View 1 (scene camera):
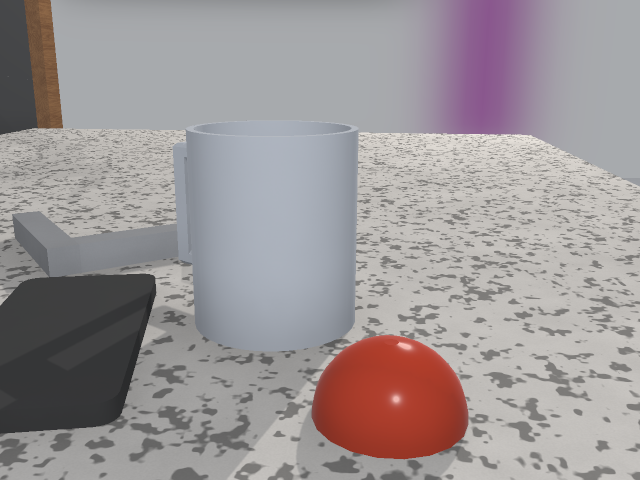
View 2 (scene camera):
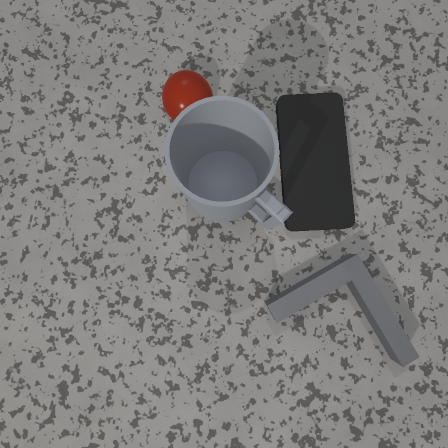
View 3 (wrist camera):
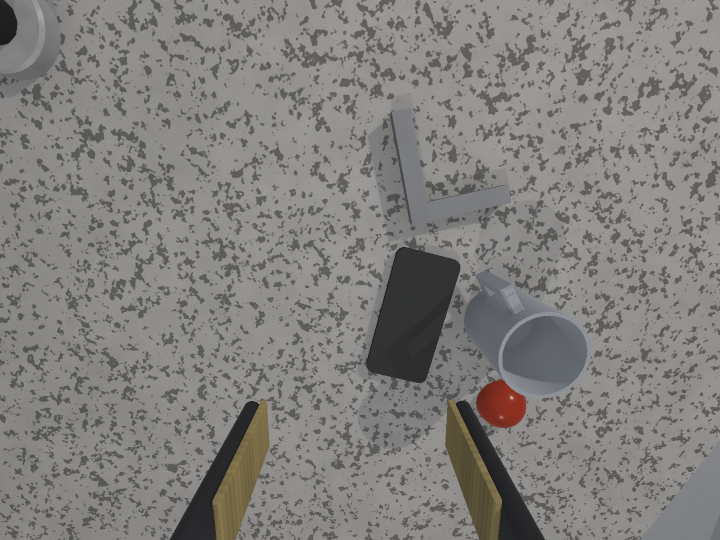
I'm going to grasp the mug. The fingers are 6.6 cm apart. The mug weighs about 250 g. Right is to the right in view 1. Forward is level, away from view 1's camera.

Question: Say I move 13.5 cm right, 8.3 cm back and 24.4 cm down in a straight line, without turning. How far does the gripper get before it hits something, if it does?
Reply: All the way
